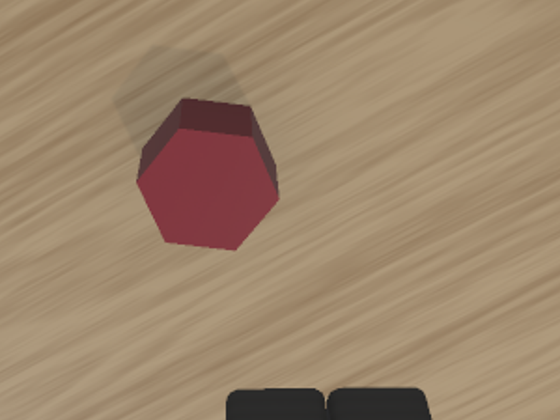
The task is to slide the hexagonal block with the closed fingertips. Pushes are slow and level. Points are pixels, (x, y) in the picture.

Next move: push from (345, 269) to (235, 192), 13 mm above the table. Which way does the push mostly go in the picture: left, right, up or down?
left

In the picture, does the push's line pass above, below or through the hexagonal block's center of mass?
Through it

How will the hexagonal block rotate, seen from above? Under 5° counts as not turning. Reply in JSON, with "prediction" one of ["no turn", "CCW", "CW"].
{"prediction": "no turn"}
